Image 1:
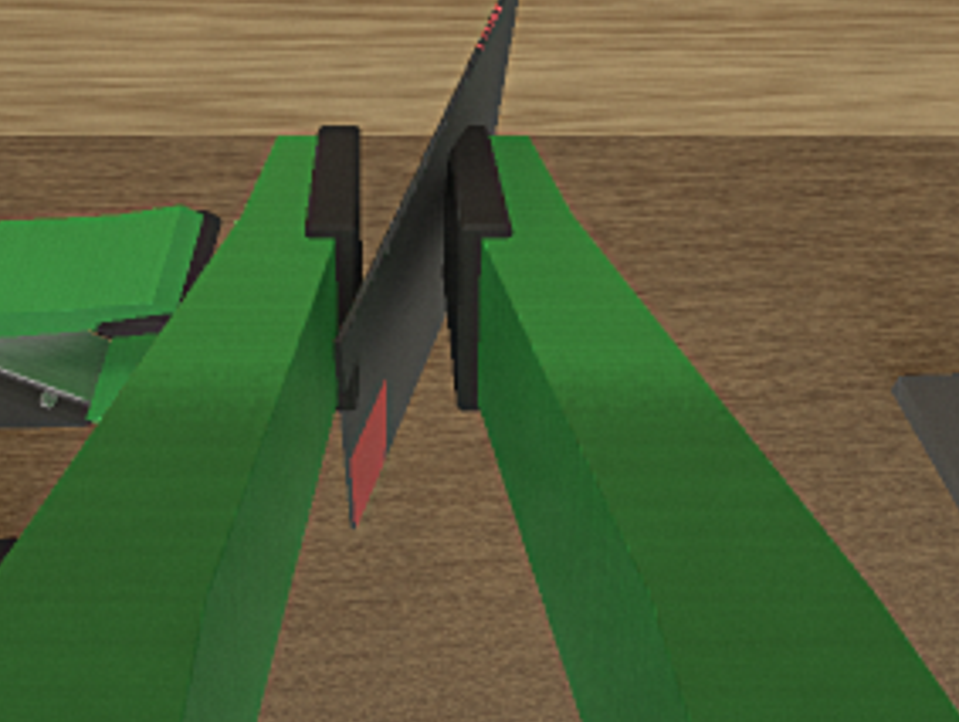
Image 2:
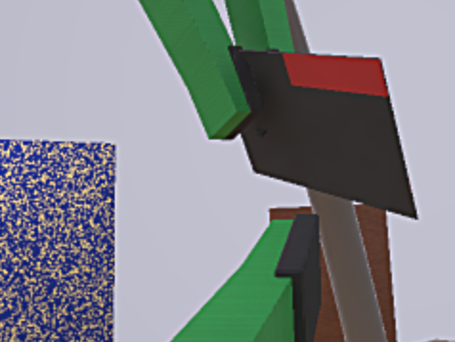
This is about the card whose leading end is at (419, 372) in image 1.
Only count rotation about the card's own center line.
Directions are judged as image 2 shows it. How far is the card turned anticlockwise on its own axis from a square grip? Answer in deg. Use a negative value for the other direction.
+24.7

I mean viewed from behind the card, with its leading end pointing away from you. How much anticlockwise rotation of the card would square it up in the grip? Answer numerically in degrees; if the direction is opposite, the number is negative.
+24.7

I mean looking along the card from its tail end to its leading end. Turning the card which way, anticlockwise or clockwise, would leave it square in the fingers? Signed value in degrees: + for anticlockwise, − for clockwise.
+24.7

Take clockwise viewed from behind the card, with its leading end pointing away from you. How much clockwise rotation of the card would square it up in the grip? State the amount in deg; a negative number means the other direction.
-24.7
